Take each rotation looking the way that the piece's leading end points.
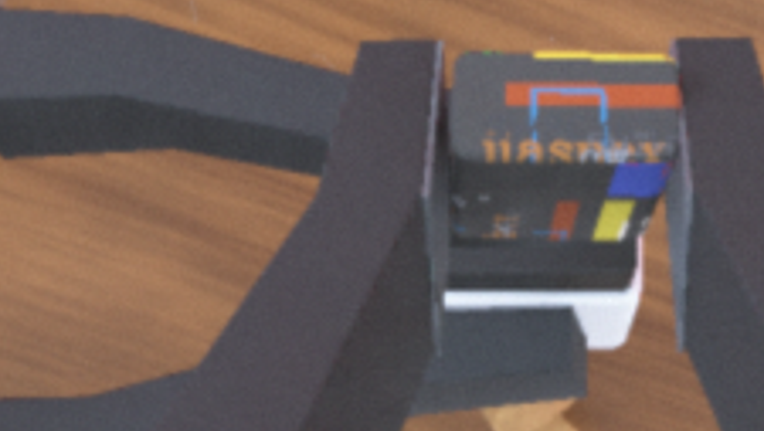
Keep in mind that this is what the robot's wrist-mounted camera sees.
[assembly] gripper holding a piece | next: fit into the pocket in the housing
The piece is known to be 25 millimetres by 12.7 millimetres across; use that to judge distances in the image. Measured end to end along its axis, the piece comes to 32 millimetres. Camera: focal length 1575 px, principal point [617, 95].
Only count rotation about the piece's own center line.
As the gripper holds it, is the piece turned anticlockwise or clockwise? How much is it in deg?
0°
